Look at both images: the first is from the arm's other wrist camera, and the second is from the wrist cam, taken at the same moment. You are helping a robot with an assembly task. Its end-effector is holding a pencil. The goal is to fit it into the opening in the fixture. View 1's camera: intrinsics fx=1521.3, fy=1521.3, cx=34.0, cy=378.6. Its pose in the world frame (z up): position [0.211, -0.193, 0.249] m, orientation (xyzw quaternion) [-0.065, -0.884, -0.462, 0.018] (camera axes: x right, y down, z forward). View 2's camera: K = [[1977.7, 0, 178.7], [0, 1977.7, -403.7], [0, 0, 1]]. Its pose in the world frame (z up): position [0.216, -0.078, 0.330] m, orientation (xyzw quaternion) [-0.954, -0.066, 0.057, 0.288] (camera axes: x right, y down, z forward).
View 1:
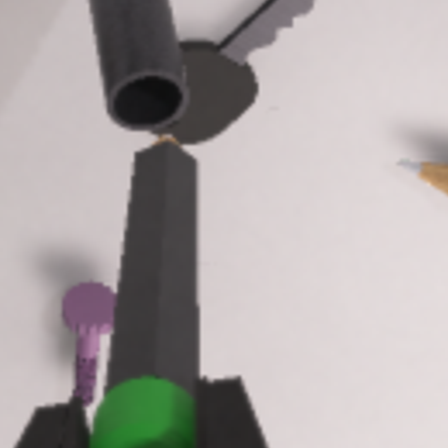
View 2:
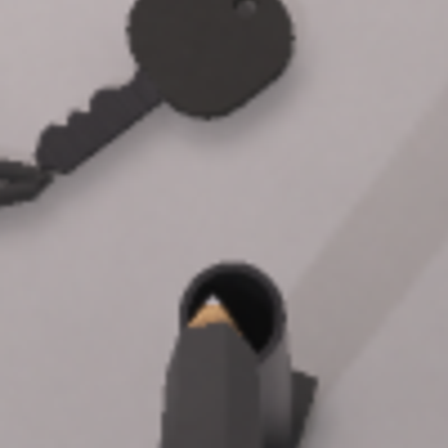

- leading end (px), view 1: (166, 136)
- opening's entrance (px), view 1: (147, 101)
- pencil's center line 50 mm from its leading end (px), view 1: (159, 240)
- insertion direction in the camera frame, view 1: [-0.09, -0.82, 0.57]
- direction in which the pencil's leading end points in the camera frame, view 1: [0.10, -0.41, 0.91]
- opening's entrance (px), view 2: (232, 316)
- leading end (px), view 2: (212, 303)
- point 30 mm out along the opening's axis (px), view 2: (218, 248)
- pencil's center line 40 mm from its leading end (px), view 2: (210, 435)
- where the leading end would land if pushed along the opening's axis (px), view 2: (217, 321)
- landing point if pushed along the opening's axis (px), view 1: (158, 96)

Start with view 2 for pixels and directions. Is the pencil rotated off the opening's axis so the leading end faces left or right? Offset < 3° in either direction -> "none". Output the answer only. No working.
none

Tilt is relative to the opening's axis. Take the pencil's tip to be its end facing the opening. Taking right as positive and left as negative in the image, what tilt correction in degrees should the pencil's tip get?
2°

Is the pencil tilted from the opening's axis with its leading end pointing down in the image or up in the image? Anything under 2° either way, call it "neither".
up

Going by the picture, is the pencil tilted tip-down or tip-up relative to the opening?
tip-up

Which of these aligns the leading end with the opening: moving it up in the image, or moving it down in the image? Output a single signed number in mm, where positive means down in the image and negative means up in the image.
-1

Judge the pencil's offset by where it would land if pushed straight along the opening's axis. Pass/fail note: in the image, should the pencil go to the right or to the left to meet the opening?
To the right

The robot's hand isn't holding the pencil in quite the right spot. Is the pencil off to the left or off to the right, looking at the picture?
It's off to the left.

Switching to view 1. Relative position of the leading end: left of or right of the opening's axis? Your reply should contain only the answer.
right

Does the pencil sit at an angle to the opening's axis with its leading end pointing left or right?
right

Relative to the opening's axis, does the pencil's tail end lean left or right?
left
